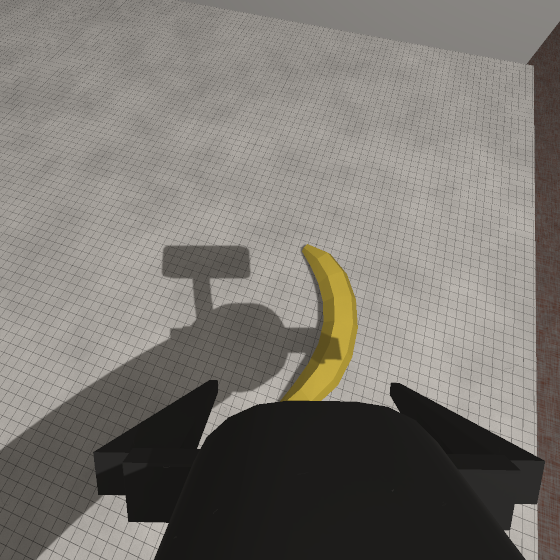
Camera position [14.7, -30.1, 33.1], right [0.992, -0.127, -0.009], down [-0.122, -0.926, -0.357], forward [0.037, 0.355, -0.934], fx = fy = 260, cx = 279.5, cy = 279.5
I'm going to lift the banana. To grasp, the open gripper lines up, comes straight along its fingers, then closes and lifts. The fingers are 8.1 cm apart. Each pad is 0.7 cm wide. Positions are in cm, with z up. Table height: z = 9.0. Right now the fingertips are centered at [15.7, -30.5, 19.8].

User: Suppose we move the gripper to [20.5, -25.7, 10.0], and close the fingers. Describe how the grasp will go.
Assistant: It's held firmly, and lifts cleanly.

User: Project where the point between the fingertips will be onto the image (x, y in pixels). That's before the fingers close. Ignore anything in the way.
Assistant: [339, 318]
